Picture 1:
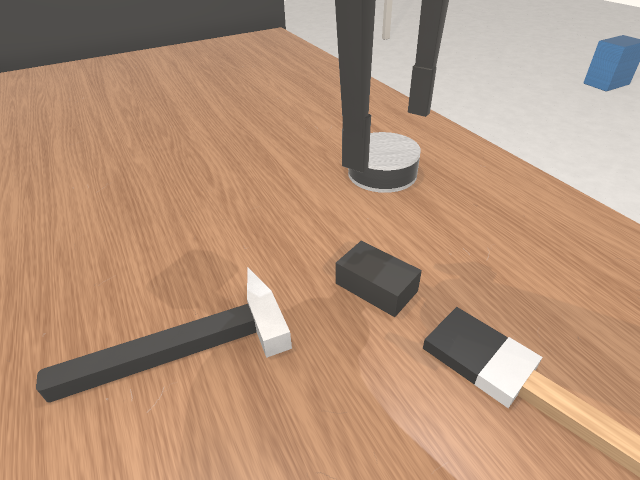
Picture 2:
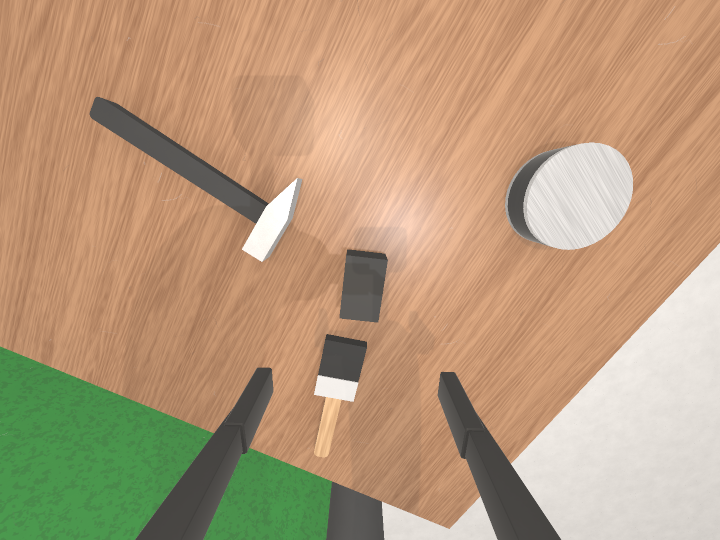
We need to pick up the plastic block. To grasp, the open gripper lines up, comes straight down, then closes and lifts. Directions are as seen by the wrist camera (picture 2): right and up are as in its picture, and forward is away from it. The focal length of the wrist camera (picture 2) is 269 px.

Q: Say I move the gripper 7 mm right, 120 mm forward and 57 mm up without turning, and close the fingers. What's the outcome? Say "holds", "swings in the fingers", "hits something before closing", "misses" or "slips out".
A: holds
